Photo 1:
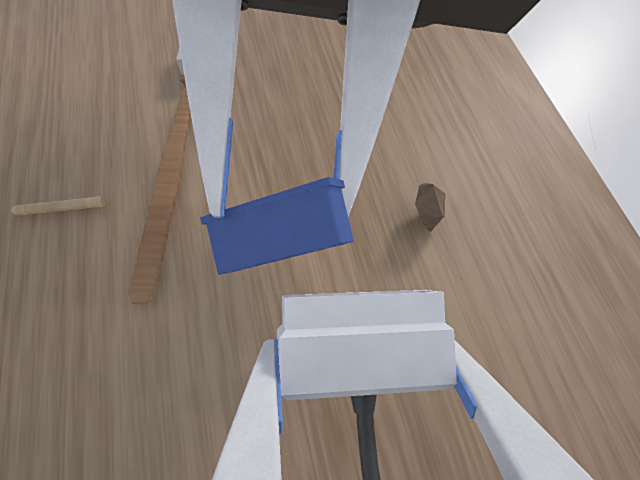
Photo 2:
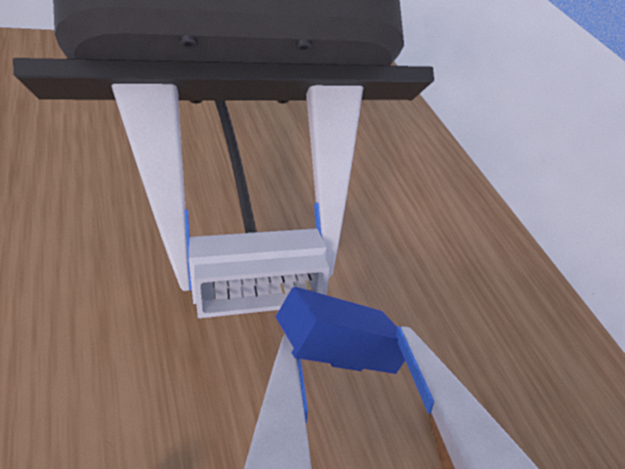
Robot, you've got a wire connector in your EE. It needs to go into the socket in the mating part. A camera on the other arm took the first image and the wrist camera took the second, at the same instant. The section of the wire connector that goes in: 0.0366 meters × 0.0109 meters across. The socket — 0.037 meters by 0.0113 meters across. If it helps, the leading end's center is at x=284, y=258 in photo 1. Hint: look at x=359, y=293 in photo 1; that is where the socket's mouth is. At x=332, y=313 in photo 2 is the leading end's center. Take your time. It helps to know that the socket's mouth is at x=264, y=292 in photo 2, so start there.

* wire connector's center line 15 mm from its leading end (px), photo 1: x=271, y=203
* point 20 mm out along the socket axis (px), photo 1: x=356, y=217
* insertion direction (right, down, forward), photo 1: [0.03, 1.00, -0.07]
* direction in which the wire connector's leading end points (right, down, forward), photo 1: [0.24, 0.97, -0.04]
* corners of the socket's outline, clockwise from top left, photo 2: x=199, y=282, x=324, y=271, x=322, y=301, x=202, y=313
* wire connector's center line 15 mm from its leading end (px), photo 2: x=358, y=347
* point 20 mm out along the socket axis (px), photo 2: x=274, y=337
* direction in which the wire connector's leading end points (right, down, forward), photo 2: [-0.42, -0.45, 0.79]
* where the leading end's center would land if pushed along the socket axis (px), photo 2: x=324, y=294
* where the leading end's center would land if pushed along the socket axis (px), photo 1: x=285, y=295
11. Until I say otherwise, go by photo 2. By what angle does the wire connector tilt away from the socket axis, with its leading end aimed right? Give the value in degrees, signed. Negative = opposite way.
-12
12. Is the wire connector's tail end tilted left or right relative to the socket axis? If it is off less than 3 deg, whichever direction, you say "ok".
right
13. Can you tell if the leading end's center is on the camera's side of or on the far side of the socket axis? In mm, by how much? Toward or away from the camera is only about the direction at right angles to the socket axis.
far side, 8.2 mm
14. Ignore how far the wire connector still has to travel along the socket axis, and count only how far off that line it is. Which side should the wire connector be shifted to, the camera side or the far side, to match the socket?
The camera side, 8.2 mm.
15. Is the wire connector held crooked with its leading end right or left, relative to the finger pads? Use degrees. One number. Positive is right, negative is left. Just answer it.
-18
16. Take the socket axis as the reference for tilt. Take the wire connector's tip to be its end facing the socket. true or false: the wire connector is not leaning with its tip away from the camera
true
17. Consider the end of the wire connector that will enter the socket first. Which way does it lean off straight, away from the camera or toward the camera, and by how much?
Toward the camera, 3°
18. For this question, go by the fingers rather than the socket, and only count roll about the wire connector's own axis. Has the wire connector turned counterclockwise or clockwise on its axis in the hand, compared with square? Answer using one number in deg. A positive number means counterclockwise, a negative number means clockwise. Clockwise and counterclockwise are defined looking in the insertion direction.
-29
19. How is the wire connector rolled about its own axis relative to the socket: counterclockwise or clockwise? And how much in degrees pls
clockwise, 30 deg
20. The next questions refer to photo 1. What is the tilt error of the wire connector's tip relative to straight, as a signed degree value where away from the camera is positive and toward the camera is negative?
+2°
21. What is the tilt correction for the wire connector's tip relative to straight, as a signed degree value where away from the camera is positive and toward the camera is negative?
-2°
